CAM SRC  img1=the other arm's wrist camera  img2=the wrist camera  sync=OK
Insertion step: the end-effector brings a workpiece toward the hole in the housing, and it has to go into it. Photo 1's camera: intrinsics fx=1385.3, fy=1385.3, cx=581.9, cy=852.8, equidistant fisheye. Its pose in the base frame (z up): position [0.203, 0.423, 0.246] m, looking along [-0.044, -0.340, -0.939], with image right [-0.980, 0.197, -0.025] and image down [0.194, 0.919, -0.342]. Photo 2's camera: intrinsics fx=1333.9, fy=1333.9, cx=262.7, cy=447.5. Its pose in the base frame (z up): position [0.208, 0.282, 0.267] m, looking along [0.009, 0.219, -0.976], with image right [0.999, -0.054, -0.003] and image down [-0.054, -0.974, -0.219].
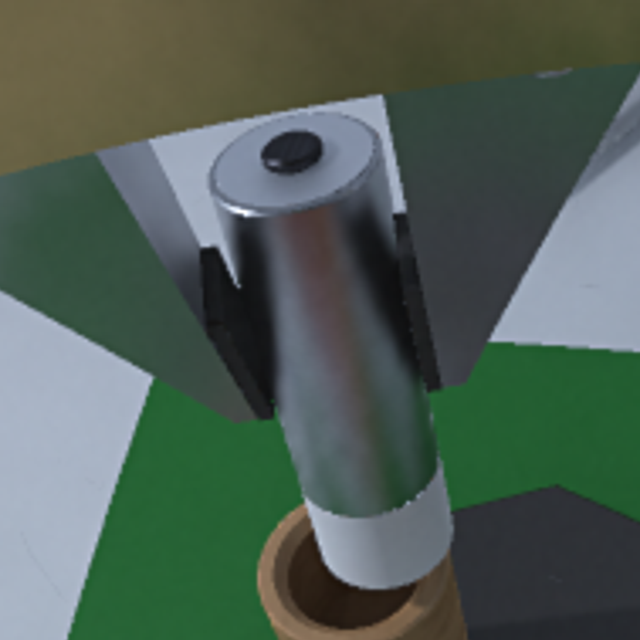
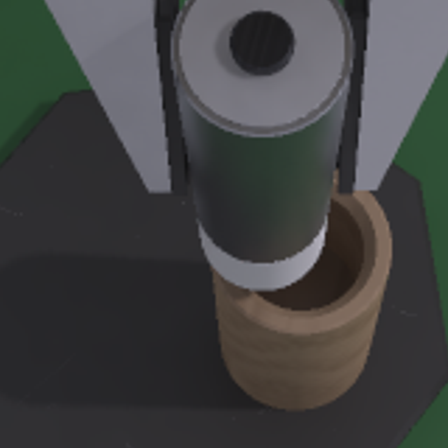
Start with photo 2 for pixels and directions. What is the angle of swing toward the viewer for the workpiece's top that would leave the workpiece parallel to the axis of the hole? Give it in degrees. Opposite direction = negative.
-6
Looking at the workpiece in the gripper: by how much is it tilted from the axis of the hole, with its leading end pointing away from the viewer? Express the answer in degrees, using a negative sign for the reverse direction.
6
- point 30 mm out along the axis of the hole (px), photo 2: (308, 131)
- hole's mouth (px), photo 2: (301, 246)
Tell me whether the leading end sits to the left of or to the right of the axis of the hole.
left
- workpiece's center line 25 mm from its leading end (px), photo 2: (262, 156)
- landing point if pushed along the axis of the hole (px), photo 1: (393, 558)
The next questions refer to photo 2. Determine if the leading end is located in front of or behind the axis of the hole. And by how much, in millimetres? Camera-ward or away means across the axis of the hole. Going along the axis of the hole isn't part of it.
0 mm
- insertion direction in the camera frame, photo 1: [0.03, 0.34, 0.94]
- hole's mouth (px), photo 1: (352, 563)
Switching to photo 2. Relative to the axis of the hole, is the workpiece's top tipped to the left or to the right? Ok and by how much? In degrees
0°
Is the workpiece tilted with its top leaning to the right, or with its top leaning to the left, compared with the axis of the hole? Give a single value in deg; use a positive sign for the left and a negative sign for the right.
0
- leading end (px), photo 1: (387, 537)
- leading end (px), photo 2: (262, 230)
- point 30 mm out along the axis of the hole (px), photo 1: (297, 392)
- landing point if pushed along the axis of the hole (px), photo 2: (262, 244)
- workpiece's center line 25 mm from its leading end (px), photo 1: (345, 372)
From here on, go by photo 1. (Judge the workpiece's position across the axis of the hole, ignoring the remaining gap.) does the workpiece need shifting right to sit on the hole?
no
